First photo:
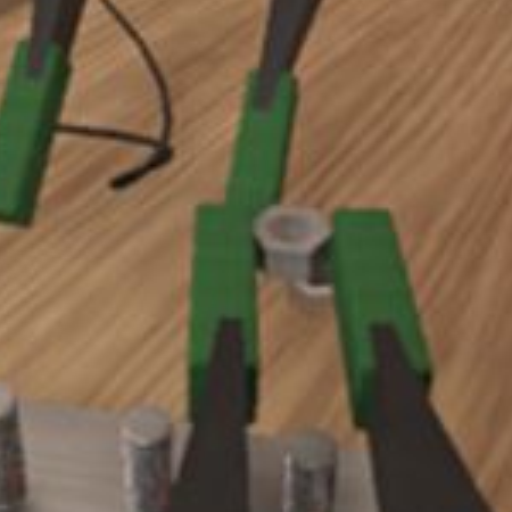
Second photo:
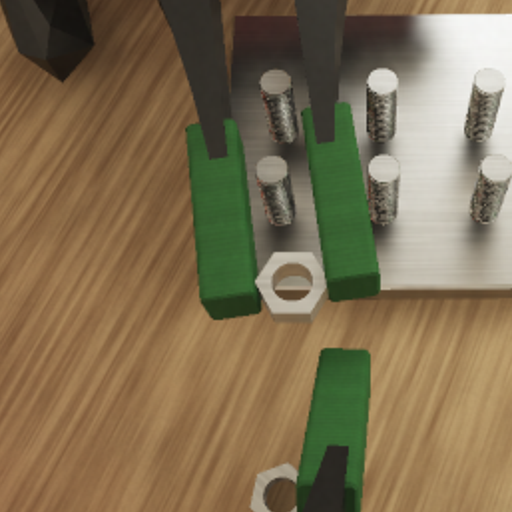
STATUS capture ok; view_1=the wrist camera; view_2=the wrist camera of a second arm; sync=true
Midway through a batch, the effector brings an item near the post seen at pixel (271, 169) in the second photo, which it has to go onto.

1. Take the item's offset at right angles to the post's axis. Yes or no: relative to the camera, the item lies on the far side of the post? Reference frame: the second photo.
No
